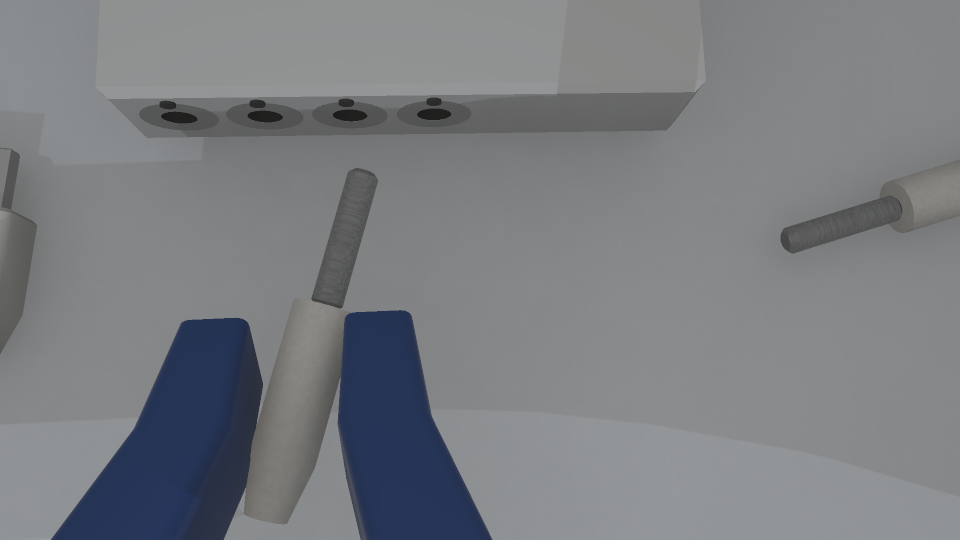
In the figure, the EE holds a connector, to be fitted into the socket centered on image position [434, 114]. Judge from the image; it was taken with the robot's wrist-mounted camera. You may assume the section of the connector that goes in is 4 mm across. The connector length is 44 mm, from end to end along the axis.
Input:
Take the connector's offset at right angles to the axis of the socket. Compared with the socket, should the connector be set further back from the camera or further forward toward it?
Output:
Further back

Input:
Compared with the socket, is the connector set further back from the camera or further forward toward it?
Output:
Further forward

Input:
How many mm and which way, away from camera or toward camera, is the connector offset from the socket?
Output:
5 mm toward the camera.

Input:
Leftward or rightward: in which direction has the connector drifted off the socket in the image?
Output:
Leftward

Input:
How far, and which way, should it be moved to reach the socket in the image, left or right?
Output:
9 mm right

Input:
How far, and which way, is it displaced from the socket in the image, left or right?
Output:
9 mm left

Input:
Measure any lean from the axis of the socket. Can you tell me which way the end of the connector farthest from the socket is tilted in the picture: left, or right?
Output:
Left

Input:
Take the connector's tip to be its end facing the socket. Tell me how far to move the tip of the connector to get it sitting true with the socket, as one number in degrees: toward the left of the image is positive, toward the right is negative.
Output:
15.7°
